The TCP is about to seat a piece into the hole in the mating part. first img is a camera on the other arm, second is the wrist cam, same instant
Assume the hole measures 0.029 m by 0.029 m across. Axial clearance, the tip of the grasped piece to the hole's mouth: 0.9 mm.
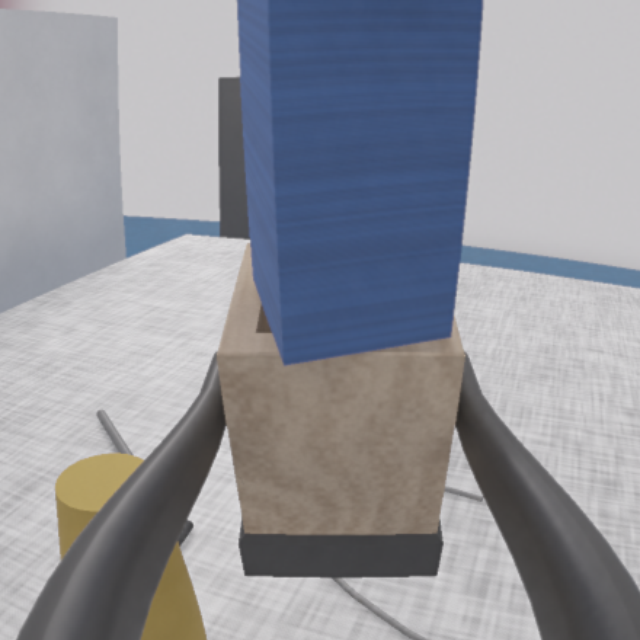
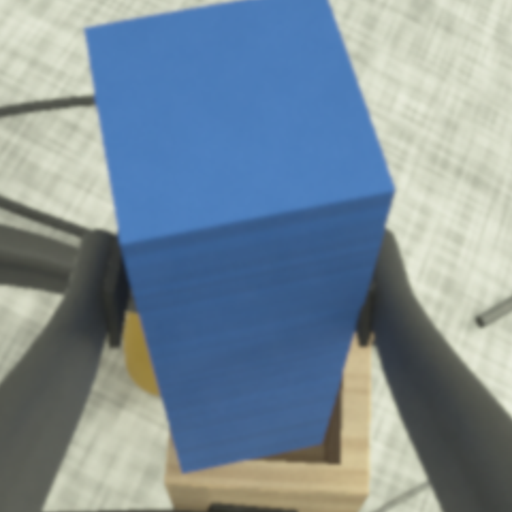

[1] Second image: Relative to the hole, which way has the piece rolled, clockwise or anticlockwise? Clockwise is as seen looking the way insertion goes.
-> Anticlockwise

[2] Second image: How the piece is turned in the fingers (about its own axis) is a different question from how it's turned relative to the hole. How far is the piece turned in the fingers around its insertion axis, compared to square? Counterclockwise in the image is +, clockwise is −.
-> 12°

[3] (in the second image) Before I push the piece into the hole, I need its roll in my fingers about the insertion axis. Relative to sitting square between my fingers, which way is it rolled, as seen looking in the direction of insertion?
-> Counterclockwise

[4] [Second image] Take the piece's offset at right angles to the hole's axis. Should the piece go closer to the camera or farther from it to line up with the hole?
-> Farther

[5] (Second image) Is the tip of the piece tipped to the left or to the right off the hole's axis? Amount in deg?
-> 0°

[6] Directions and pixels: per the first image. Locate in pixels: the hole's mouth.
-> [340, 289]

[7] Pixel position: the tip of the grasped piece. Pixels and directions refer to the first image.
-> [345, 305]

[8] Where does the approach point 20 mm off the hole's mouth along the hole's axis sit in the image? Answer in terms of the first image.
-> [340, 190]

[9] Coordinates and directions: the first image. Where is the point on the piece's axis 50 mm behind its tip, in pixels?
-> [348, 17]

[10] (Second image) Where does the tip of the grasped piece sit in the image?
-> [236, 393]

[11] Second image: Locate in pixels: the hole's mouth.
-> [272, 392]

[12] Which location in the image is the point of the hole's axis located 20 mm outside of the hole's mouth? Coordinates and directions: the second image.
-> [275, 359]

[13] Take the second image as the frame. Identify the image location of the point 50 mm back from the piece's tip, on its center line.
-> [234, 294]

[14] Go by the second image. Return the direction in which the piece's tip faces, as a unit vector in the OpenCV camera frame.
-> [-0.02, 0.45, 0.90]

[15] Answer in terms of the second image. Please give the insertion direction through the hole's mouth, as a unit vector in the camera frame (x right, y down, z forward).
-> [-0.02, 0.45, 0.89]

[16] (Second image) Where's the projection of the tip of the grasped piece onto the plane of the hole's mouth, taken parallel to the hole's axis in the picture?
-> [236, 394]

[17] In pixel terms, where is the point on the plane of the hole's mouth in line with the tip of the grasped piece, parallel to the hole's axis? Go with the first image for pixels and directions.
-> [345, 309]

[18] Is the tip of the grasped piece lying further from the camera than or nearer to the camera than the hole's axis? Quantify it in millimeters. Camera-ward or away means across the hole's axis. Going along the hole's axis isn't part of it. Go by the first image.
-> Nearer, 7 mm

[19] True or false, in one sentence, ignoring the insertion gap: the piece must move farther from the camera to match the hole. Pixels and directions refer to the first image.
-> True, it must move farther from the camera.
